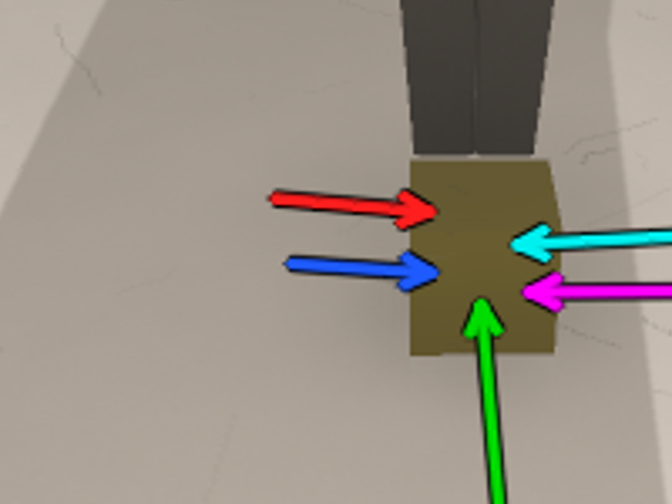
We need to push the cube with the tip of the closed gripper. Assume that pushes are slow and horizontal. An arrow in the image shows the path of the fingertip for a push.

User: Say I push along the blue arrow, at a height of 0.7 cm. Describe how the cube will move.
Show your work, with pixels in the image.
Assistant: The push goes from (291, 263) to (431, 273).
In the image, it goes mostly right.
The center of mass is at (481, 255). Projected to the push's height, it's at (480, 276).
The push's line passes through the center of mass.
Pushing right, through the center of mass, slides it with almost no turn.
Answer: It slides along with almost no turn.
